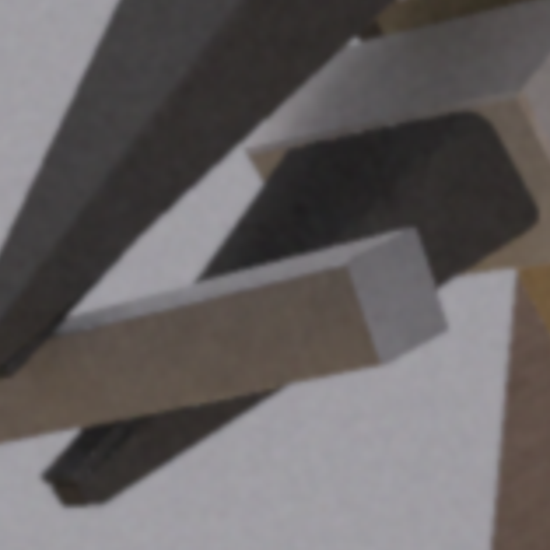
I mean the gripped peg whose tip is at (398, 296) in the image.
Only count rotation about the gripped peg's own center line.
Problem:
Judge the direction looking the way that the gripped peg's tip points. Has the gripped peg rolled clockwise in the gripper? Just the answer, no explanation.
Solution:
no

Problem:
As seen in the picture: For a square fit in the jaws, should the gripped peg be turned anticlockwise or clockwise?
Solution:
anticlockwise

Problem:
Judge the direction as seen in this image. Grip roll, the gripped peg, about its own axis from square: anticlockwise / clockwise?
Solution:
clockwise
